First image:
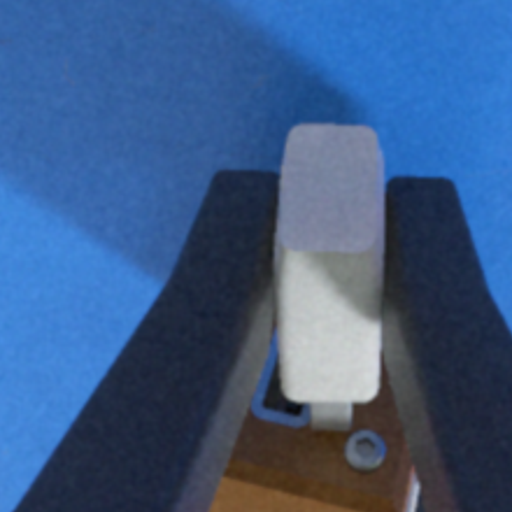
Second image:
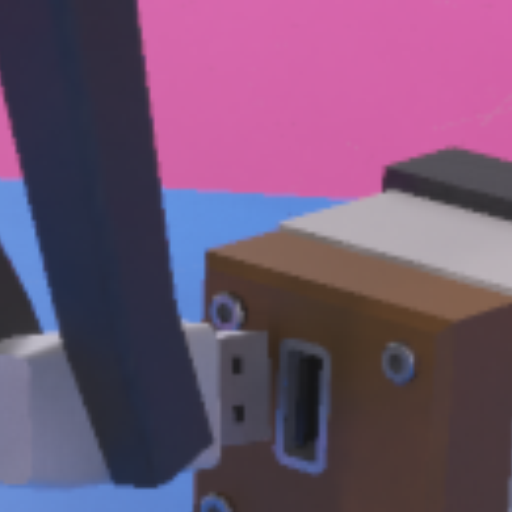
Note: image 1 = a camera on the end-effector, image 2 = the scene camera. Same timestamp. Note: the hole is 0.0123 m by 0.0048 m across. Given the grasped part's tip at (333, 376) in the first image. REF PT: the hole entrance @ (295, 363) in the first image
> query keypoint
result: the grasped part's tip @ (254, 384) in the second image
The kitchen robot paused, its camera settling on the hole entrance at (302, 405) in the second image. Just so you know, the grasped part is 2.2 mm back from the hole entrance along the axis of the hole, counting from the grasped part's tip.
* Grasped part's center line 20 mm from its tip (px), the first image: (331, 295)
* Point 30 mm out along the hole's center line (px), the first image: (300, 203)
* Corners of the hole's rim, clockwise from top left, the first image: (290, 313), (327, 322), (300, 418), (260, 408)
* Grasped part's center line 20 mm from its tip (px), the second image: (136, 400)
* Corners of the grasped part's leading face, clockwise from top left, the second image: (237, 329), (269, 330), (272, 439), (240, 438)
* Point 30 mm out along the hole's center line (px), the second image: (118, 468)
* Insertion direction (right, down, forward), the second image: [0.54, -0.16, 0.83]
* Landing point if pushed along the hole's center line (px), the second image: (267, 380)
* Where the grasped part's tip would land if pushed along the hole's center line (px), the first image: (332, 387)
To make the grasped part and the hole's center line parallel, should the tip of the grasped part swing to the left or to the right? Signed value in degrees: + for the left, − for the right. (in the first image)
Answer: 2
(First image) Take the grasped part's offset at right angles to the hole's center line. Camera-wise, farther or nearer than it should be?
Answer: Nearer
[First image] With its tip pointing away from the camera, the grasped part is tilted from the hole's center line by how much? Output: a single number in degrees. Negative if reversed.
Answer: 7
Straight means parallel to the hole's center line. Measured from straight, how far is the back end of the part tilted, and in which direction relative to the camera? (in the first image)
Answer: 7°, toward the camera
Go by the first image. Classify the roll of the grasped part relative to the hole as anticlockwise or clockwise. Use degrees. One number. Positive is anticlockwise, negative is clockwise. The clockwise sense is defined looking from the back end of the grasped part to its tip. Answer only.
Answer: 12
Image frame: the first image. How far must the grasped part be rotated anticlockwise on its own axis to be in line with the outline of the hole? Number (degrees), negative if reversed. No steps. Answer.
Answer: -12
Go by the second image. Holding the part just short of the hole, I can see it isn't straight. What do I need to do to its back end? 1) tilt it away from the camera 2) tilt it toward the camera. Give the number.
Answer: 1
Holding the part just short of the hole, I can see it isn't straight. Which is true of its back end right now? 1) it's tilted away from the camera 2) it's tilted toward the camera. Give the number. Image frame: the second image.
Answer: 2
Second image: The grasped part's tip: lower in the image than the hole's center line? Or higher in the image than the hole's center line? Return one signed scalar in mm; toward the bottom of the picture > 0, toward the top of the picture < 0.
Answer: -3.9
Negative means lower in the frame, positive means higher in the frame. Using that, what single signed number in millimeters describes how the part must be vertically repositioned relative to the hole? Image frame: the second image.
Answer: -3.9 mm
